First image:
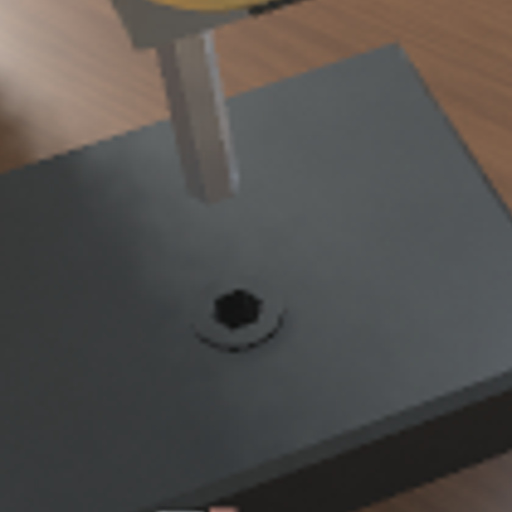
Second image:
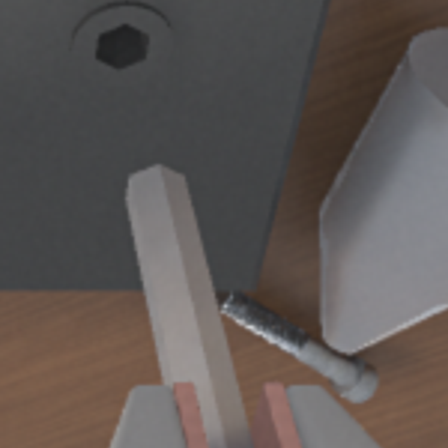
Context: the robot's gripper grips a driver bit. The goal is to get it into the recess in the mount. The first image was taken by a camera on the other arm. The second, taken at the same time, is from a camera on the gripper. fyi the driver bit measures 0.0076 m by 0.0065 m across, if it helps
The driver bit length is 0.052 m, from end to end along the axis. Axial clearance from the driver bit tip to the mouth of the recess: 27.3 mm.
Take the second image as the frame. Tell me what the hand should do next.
It's lined up and straight, so slide it straight in.
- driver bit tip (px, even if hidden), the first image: [213, 187]
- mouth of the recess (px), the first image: [236, 309]
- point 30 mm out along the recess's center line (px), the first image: [211, 174]
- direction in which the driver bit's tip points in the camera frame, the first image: [0.11, 0.72, 0.69]
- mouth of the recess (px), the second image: [122, 47]
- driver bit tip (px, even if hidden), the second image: [154, 184]
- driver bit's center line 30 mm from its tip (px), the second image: [200, 387]
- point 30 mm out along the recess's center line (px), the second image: [158, 200]
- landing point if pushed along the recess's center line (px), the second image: [122, 47]
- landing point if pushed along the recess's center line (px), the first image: [237, 309]
